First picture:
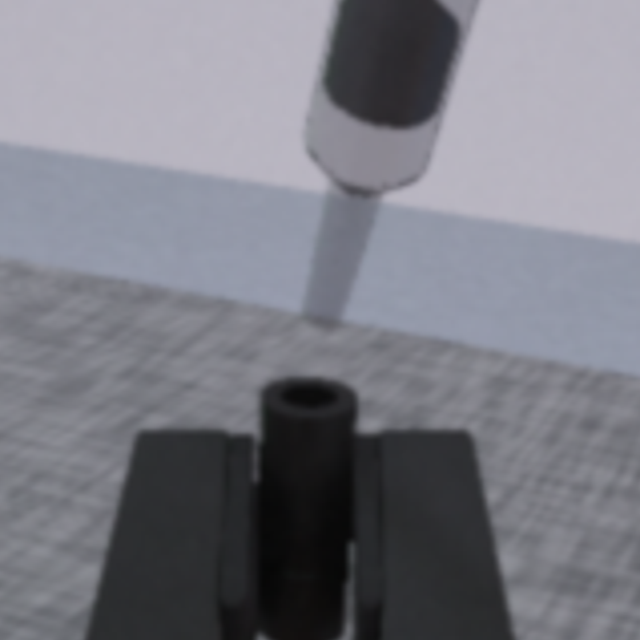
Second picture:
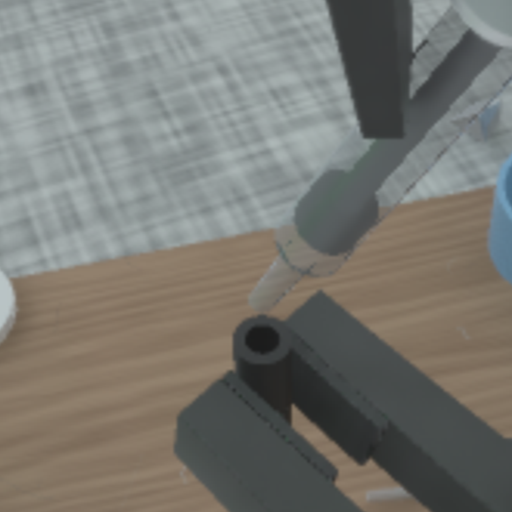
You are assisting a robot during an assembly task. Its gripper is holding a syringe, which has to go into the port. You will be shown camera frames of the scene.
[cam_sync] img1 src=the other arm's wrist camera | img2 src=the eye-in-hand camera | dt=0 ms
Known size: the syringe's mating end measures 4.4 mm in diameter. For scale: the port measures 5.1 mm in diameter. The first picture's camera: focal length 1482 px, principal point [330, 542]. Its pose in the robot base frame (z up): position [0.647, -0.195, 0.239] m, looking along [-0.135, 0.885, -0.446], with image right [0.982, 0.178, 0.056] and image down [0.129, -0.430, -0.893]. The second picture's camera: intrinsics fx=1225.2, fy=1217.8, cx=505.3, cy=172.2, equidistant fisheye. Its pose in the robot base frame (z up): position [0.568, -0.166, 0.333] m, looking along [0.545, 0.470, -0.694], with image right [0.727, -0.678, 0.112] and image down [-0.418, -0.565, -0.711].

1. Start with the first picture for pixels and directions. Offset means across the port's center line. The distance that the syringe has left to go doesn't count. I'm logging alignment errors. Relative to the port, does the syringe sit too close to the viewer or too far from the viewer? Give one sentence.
It sits too far from the viewer.

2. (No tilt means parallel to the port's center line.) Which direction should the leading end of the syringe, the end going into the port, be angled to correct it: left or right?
right

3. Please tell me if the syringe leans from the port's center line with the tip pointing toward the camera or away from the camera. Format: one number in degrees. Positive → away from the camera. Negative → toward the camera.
+21

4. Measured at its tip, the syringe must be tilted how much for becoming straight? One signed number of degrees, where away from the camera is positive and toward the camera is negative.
-21°
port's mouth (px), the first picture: [308, 396]
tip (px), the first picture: [321, 314]
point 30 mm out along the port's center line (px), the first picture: [320, 37]
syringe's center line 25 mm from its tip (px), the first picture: [389, 62]
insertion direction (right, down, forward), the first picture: [-0.04, 0.87, 0.50]
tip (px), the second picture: [260, 302]
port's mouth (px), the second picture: [262, 339]
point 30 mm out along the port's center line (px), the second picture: [260, 202]
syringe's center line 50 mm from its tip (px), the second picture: [430, 102]
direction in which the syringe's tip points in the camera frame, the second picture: [-0.52, 0.52, 0.68]
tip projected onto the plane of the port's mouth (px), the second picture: [261, 331]
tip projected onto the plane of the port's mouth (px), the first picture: [319, 391]
